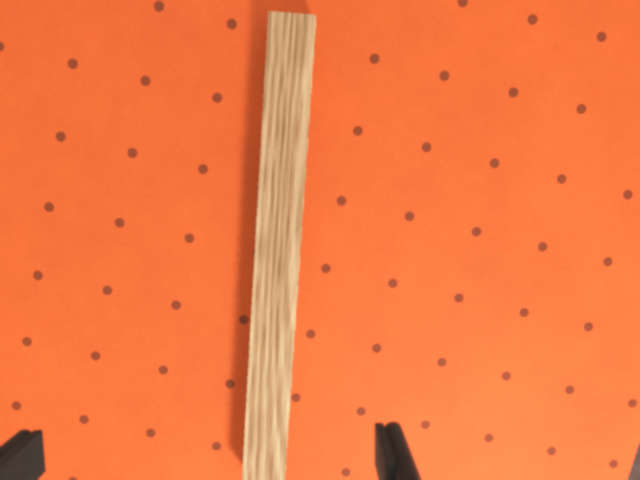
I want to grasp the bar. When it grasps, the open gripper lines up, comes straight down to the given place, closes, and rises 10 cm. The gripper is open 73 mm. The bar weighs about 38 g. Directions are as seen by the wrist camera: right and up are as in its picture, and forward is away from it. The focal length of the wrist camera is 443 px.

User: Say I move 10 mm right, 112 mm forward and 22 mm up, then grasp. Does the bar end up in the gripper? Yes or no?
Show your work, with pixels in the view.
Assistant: Open fingertips: (213, 291) and (367, 289)
Their height above the table: 4 mm
Way in: clear.
The fingers overlap it by 11 mm from their tips.
Width at the pads: 20 mm
Once gripped, the pads press on it head-on.
Weight: about 38 g
Center of mass: (277, 262), 14 mm horizontally from the middle of where it's gripped
The pads can hold that.
Answer: Yes

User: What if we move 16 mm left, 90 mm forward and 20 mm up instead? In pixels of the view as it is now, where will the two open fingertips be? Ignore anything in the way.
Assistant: (138, 302) and (310, 299)

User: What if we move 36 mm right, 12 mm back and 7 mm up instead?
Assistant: (194, 443) and (565, 435)
